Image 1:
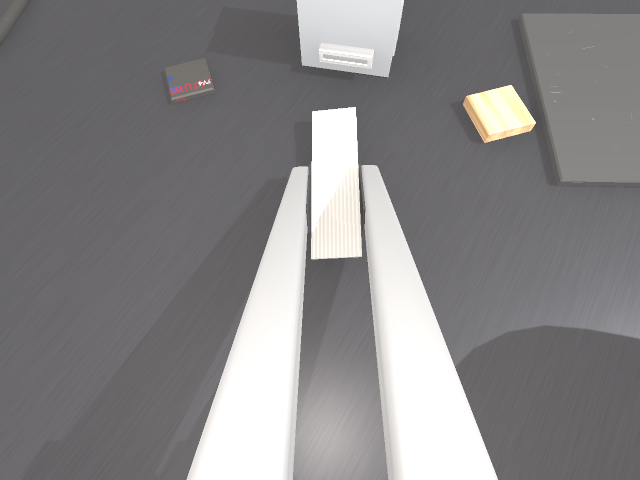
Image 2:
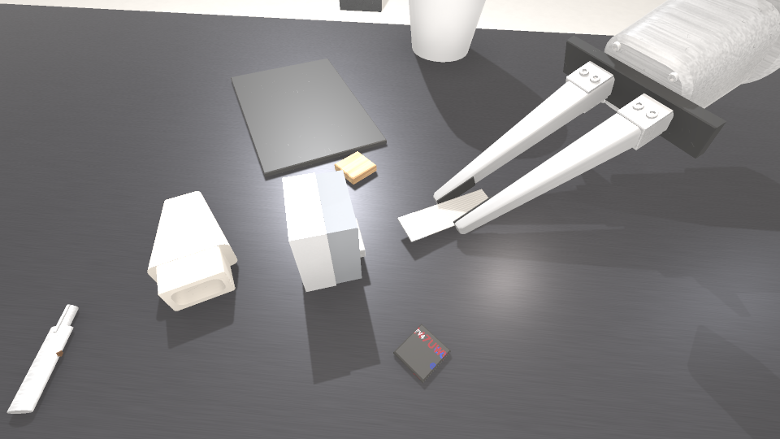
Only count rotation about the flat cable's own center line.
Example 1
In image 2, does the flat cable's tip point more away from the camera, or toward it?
Toward
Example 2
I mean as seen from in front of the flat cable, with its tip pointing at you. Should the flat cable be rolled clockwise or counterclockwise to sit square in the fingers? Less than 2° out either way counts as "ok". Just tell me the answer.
Counterclockwise
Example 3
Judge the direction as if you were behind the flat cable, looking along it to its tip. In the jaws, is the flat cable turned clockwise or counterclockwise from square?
Counterclockwise
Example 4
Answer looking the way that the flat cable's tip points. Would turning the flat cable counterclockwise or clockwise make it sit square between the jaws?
Clockwise
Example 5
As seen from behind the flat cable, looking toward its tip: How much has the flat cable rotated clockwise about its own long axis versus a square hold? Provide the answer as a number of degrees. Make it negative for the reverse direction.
-6
